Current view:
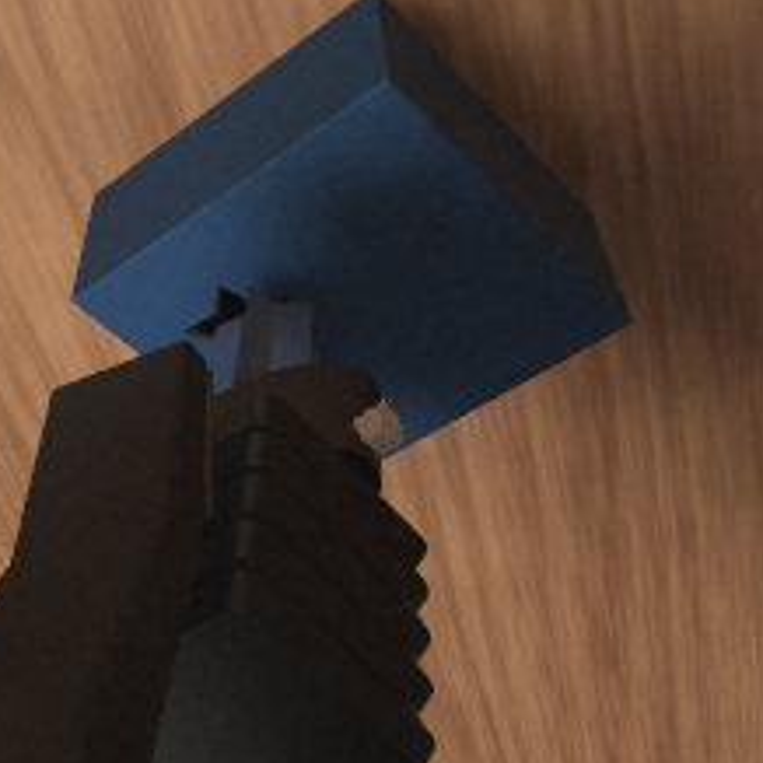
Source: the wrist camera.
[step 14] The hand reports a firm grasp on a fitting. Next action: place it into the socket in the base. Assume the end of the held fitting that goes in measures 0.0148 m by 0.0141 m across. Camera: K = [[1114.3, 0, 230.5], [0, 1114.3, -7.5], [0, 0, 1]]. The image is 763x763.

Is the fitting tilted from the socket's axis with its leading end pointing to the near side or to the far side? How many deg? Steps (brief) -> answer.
If it were straight, the fitting would be seen about 46° from end-on
It's seen about 40° from end-on
Its rear end leans 46 - 40 = 6° to the near side, so its leading end points to the far side
=> Far side, 6°
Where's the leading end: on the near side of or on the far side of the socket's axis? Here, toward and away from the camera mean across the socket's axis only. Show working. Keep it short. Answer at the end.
Leading end at (271, 325), socket at (245, 328)
Gap along the axis ≈ 3.0 mm
Pushed straight in, it lands at (271, 310)
Its miss has a component of 18.7 px to the near side
Scale that way ≈ 5.1 px/mm
Offset = 18.7 / 5.1 = 3.7 mm
=> Near side
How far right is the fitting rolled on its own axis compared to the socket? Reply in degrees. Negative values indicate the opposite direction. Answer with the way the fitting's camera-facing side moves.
1
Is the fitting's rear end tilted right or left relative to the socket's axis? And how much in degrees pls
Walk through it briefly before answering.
Leading end at (271, 325)
50 mm back along its center line: (225, 657)
If it were straight, that would be at (269, 692)
The difference has a component of 44.5 px left
At about 9.95 px/mm, that's 44.5 / 9.95 = 4.5 mm
Its rear end leans asin(4.5 / 50) = 5° that way, so its leading end points right
=> Left, 5°
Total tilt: 8°
